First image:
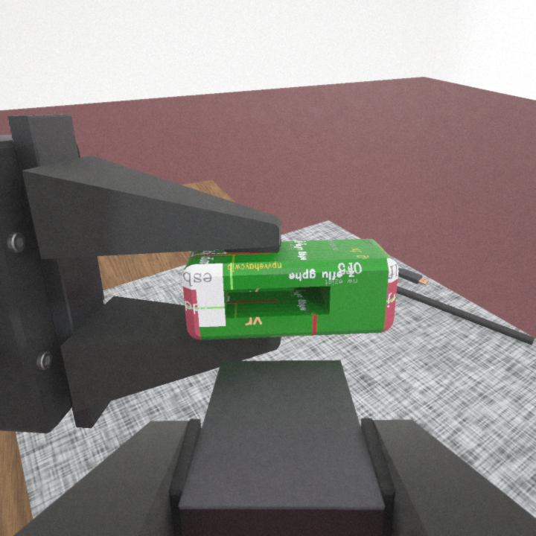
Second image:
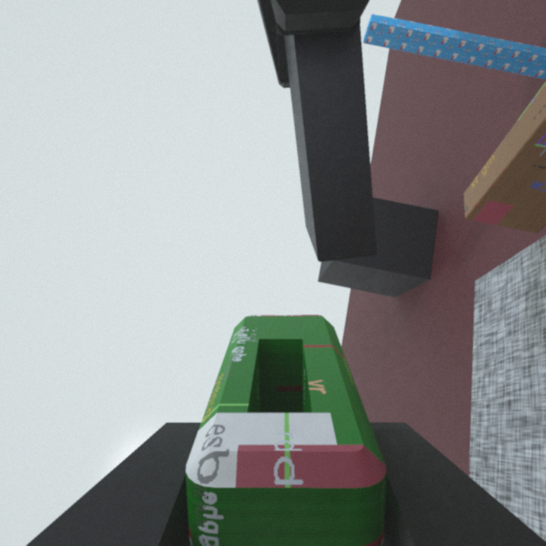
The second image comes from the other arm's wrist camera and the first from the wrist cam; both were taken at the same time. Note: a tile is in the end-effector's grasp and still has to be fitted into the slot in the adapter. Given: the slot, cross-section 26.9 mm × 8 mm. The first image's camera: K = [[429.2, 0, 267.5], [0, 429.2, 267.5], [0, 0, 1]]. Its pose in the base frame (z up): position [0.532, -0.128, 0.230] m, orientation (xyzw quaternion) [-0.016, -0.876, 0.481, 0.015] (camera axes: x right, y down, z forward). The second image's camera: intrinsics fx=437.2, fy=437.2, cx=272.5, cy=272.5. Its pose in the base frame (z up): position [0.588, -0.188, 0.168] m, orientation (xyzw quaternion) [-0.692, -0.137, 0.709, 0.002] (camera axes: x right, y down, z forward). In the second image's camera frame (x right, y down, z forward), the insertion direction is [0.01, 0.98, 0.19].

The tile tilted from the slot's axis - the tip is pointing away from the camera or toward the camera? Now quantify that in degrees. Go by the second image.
4 degrees away

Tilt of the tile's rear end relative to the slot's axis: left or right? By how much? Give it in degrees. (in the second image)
6 degrees left

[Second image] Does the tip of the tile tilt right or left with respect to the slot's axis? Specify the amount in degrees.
6 degrees right
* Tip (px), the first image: (280, 374)
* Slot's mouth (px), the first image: (277, 302)
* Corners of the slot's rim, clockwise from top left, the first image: (223, 289), (330, 286), (329, 314), (225, 318)
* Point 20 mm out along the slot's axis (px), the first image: (283, 342)
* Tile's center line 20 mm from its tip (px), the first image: (281, 430)
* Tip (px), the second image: (334, 238)
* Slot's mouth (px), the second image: (280, 368)
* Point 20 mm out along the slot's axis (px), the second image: (278, 237)
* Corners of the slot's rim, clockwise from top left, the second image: (258, 339), (302, 338), (312, 412), (247, 413)
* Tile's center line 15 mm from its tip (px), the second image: (323, 128)
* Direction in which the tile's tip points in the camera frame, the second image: [0.13, 0.96, 0.25]
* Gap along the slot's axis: 19.8 mm
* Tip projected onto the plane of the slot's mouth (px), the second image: (332, 370)
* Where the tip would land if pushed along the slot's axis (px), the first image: (275, 329)

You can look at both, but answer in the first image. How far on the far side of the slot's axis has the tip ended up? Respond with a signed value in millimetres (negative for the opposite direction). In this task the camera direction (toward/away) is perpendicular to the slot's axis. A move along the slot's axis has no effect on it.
7.7

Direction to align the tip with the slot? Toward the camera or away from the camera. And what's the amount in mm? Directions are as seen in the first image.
7.7 mm toward
